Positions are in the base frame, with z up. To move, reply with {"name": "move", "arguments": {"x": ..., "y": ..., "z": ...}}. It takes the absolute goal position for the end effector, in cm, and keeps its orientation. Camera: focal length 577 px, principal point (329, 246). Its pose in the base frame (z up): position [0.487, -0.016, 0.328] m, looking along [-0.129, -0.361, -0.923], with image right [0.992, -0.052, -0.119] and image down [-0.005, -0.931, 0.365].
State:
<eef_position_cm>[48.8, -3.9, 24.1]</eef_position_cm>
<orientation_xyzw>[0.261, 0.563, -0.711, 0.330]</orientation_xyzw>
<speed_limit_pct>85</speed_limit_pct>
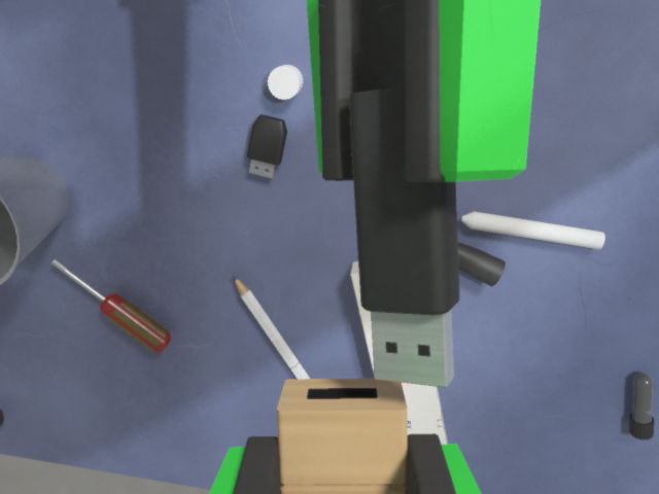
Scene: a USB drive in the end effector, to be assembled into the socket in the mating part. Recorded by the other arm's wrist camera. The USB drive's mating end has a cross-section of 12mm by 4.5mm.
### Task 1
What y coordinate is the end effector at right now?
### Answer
-3.9
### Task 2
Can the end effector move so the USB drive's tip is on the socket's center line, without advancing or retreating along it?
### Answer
{"name": "move", "arguments": {"x": 47.6, "y": -4.1, "z": 23.4}}
